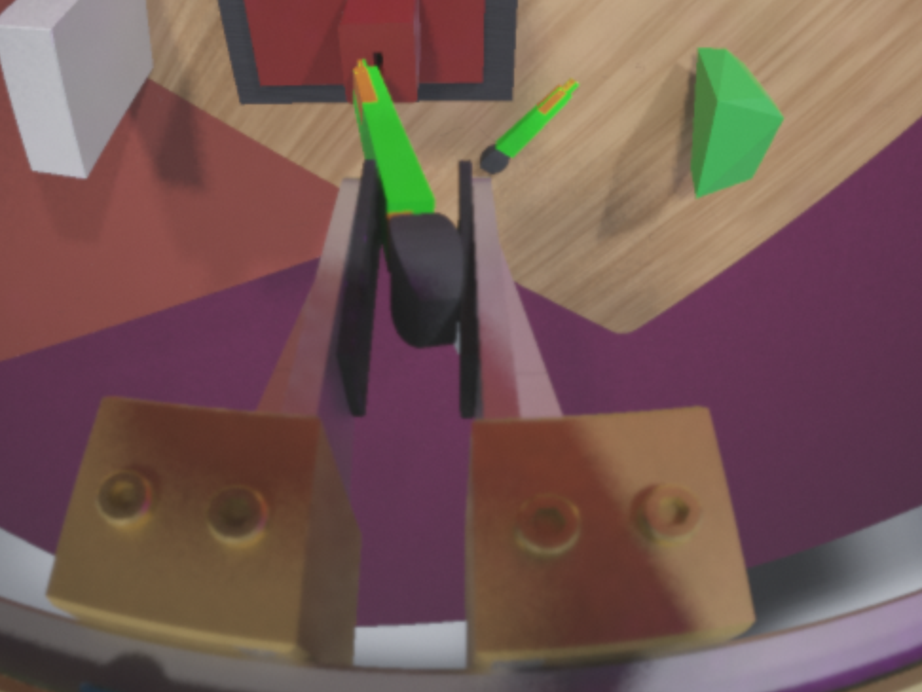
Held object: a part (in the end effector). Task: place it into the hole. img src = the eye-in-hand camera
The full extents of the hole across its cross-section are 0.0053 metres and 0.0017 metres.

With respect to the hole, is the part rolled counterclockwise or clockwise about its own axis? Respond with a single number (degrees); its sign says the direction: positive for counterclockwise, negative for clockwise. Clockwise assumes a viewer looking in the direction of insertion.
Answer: -5
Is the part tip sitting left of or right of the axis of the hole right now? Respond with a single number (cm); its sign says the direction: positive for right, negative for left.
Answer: -0.28
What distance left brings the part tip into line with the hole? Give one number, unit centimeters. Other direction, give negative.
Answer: -0.28
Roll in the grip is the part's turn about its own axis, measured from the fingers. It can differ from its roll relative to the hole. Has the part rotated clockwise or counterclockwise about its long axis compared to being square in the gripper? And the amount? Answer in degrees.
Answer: clockwise, 3 degrees
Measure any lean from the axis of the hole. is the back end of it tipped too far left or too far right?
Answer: right
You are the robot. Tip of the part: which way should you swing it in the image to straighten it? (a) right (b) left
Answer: a
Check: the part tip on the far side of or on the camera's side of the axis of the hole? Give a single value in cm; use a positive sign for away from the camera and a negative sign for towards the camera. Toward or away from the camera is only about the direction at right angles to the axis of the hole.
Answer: 0.12
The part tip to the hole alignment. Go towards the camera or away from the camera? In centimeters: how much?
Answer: towards, 0.12 cm
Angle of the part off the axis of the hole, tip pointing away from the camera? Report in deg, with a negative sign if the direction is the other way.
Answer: 12
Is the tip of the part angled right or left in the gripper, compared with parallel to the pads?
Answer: left
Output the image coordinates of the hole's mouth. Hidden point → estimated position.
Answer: (378, 65)
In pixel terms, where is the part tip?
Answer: (360, 72)
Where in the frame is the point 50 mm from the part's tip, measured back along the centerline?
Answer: (417, 257)
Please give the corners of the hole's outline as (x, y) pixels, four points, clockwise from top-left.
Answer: (372, 51), (382, 51), (384, 77), (374, 78)
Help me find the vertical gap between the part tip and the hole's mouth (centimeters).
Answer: 0.15 cm
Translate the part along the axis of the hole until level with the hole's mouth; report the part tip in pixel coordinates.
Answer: (361, 68)
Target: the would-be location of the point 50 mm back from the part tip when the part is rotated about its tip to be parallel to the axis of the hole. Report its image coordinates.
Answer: (317, 312)
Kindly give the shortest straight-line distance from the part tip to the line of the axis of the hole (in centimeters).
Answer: 0.30 cm
